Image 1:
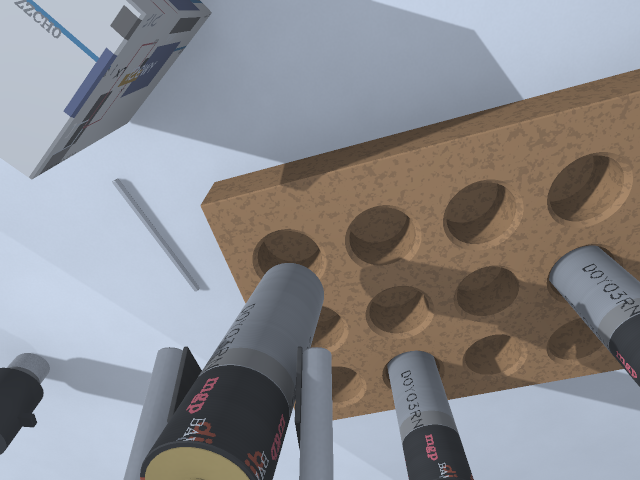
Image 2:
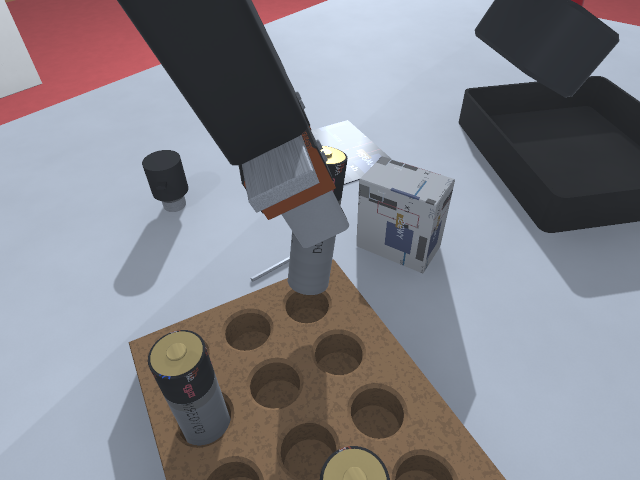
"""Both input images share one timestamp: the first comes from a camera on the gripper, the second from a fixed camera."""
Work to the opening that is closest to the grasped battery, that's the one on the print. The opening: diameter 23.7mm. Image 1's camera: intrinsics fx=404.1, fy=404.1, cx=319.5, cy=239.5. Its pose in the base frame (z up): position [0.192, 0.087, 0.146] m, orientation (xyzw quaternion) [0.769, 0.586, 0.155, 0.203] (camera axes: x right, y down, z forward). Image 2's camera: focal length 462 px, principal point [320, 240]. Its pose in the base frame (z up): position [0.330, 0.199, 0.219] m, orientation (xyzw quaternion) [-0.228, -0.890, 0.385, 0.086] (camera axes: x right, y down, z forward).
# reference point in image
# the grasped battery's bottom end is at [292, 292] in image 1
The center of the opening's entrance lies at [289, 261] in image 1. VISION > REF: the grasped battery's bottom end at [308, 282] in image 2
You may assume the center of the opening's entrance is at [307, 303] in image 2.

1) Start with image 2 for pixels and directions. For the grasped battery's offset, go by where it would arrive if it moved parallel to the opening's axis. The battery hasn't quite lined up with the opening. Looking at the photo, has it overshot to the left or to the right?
It has overshot to the right.
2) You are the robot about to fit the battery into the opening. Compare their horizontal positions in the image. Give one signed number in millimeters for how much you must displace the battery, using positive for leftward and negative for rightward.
+1.3 mm
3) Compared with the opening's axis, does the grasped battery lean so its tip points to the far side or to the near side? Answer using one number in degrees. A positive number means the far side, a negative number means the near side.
-10
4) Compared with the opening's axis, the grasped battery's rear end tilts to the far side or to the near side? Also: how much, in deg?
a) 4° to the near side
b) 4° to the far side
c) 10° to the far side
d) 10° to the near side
c
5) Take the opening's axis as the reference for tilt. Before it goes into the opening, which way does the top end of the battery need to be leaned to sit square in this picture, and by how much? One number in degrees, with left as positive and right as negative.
8°
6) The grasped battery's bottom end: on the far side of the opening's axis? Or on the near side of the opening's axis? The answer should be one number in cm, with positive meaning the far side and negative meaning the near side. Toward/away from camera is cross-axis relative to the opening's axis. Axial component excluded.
-0.19
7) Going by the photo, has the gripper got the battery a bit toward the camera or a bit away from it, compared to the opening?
A bit toward the camera, 1.9 mm.
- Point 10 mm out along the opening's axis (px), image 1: [287, 277]
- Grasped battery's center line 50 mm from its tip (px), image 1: [241, 404]
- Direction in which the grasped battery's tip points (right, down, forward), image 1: [0.14, -0.34, 0.93]
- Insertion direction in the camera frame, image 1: [0.00, -0.49, 0.87]
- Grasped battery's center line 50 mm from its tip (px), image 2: [318, 195]
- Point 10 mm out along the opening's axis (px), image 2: [306, 291]
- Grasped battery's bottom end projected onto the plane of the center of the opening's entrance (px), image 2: [309, 306]
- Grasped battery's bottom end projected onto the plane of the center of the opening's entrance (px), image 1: [295, 259]
